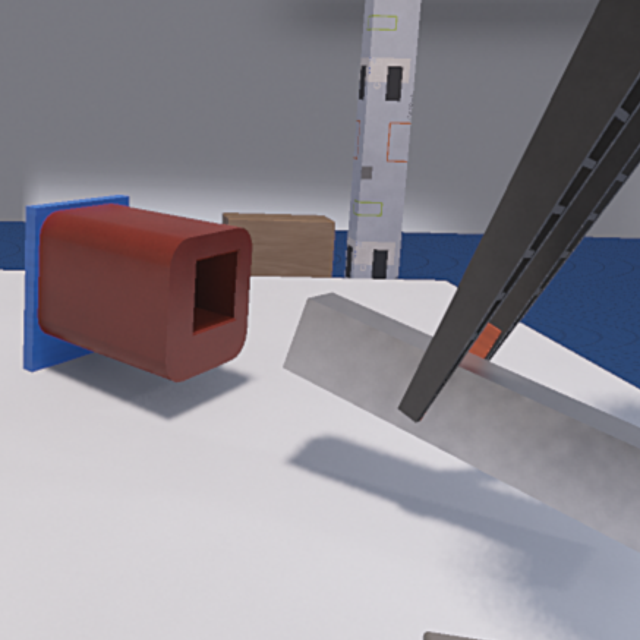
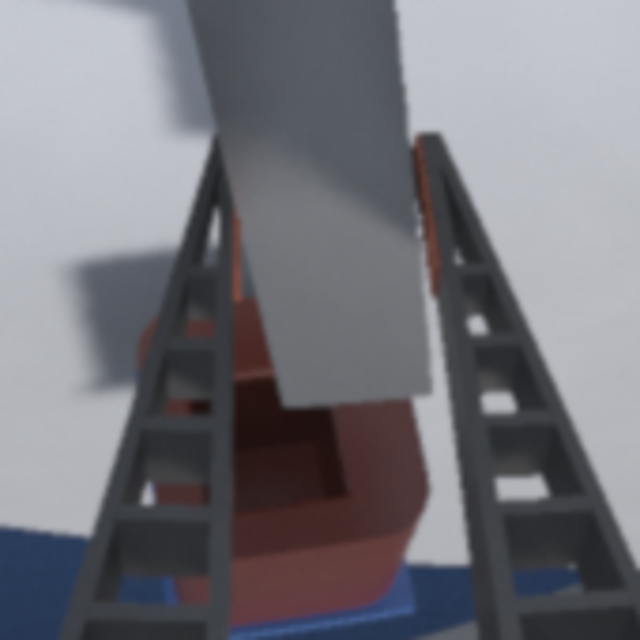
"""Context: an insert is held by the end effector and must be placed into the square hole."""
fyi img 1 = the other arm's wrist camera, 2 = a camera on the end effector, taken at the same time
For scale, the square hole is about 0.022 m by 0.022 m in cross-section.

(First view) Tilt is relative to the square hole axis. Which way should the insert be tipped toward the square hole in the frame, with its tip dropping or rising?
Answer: dropping
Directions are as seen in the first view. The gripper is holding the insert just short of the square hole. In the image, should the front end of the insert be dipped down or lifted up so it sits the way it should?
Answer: down
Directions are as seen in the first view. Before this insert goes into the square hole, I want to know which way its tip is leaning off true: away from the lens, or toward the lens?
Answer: Toward the lens
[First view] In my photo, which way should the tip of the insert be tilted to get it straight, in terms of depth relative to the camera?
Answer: Away from the camera
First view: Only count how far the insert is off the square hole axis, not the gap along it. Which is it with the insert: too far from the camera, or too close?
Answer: Too close to the camera, 11.0 mm.
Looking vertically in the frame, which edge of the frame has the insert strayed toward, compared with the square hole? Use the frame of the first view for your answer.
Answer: The bottom edge
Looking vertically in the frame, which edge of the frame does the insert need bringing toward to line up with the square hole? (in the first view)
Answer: The top edge
